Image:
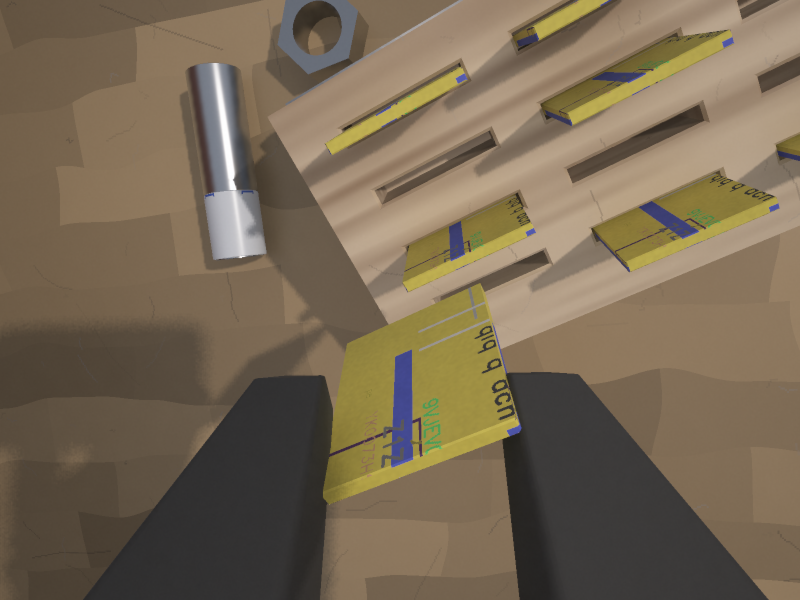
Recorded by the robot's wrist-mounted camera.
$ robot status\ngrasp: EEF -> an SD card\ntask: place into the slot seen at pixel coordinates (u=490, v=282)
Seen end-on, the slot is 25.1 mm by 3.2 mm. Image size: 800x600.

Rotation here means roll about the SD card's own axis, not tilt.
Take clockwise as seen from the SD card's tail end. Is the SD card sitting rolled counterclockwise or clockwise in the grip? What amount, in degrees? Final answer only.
Counterclockwise, 26 deg
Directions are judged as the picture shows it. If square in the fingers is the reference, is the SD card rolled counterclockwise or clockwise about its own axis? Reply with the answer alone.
Counterclockwise
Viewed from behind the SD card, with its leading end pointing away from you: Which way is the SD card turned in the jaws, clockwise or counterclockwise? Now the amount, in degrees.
Counterclockwise, 26 deg
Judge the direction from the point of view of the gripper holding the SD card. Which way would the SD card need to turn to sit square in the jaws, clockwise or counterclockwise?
Clockwise
